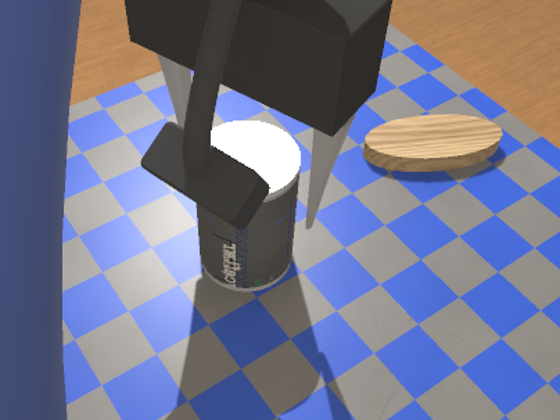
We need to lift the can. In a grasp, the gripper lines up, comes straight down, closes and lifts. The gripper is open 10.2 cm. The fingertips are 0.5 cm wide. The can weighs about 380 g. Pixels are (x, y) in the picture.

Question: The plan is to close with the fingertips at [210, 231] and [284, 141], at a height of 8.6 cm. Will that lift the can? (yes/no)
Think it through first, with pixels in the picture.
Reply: Way in: clear.
The fingers overlap it by 2.4 cm from their tips.
Width at the pads: 7.3 cm
Once gripped, the pads press on it about 5° from head-on.
Weight: about 380 g
Center of mass: [246, 208], 0.4 cm horizontally from the middle of where it's gripped
The pads can hold that.
Answer: yes
